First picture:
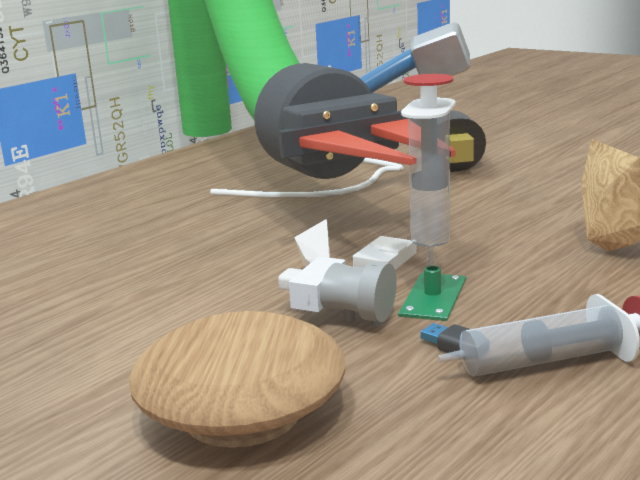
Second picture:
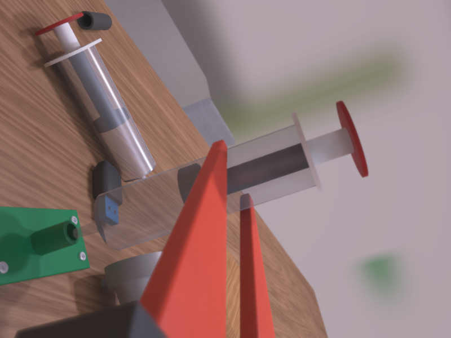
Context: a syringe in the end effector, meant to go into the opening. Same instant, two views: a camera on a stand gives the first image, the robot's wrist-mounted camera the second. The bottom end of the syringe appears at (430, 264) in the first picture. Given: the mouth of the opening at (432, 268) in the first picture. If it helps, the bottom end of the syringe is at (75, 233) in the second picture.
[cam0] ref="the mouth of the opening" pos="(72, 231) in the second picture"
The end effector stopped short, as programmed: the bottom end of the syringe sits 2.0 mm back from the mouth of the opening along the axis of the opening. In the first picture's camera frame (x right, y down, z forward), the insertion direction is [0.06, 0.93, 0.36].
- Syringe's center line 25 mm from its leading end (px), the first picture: (430, 223)
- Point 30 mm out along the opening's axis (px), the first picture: (431, 219)
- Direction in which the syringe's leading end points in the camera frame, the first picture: [0.06, 0.93, 0.36]
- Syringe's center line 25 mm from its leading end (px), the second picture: (134, 213)
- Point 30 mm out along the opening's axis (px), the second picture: (142, 207)
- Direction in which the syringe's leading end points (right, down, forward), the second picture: [-0.93, 0.32, 0.20]
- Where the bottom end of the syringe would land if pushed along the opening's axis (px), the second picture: (71, 235)
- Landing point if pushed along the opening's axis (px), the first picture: (430, 267)

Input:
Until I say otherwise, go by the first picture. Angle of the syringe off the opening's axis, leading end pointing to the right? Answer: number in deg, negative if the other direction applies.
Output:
0

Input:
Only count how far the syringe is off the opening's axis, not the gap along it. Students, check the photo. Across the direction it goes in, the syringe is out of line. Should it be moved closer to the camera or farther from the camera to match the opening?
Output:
Closer

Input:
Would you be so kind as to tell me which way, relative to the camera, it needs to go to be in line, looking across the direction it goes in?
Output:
Toward the camera

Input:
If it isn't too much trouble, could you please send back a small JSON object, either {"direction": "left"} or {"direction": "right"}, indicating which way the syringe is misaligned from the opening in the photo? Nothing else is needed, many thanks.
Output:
{"direction": "left"}

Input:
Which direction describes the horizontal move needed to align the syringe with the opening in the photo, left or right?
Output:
Right
